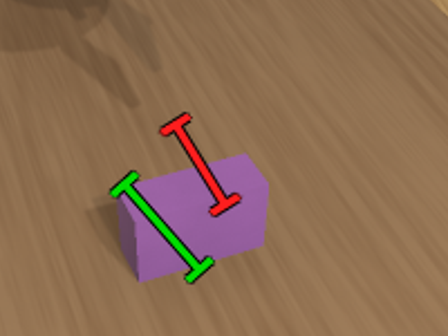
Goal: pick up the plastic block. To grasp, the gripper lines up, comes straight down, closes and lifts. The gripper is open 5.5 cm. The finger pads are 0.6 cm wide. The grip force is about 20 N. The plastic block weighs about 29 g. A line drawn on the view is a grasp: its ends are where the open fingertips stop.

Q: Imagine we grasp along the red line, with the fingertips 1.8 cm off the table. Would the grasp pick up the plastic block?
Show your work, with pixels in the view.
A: Open fingertips: (175, 124) and (225, 204)
Way in: a finger hits the plastic block at (223, 186).
Answer: No.
